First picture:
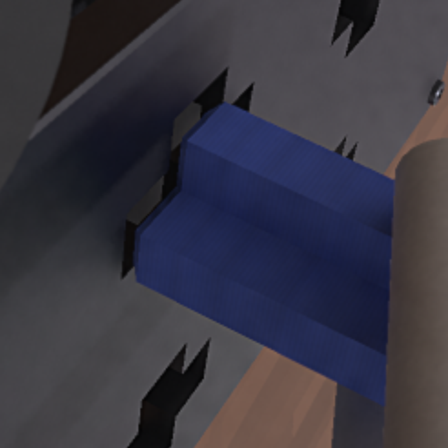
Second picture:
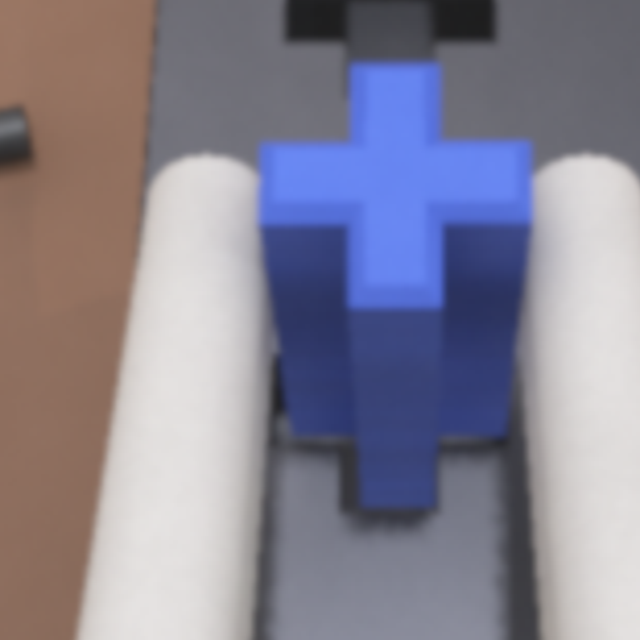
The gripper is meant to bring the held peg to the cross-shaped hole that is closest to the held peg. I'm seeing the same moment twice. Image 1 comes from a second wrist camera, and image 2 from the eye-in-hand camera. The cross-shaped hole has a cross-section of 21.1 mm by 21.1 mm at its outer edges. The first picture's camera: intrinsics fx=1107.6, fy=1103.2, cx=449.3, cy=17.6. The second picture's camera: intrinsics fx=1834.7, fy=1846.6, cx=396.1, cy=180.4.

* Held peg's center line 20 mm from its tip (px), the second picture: (397,315)
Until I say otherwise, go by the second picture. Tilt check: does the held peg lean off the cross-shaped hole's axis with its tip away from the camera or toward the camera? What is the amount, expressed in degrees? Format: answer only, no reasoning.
0.0 degrees
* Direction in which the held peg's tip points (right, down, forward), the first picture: [-0.90, -0.39, 0.18]
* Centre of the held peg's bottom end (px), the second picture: (398,408)
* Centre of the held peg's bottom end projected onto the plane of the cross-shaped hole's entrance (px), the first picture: (184,187)
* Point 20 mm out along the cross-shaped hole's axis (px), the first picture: (382,267)
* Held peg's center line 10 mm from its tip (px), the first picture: (280,233)
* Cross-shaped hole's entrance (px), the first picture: (191,175)
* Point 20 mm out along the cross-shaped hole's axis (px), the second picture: (388,305)
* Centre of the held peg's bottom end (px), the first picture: (186,188)
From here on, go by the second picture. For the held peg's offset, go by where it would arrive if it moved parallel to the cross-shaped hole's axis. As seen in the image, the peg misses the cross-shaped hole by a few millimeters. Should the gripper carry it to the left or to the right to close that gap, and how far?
To the left, 1 mm
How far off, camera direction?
1 mm too close to the camera.
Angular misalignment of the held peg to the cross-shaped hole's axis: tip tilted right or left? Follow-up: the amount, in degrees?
Right, 0.3 degrees
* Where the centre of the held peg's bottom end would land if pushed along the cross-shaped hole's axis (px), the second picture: (398,408)
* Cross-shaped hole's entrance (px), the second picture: (389,398)
